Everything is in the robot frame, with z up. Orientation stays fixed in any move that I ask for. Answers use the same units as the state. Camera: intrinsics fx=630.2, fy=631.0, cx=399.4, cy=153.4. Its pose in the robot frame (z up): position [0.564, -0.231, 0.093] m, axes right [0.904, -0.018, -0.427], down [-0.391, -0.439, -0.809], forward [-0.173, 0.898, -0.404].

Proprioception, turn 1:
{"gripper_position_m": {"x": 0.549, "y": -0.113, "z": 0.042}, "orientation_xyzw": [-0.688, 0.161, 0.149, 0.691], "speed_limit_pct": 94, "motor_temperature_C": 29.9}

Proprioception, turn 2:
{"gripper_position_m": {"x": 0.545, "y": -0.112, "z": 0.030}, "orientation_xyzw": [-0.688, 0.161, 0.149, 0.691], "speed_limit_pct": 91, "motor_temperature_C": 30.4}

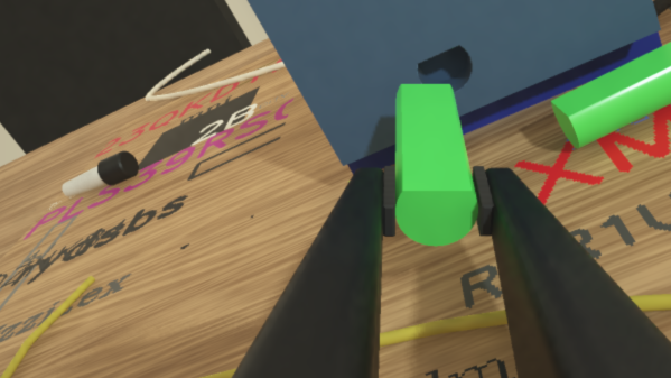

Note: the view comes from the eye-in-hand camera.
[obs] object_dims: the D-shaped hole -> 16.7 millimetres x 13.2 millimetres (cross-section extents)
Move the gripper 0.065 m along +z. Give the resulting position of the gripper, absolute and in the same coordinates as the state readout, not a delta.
{"x": 0.545, "y": -0.112, "z": 0.095}

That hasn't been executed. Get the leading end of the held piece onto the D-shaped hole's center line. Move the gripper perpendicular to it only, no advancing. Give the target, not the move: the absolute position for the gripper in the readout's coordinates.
{"x": 0.552, "y": -0.112, "z": 0.030}
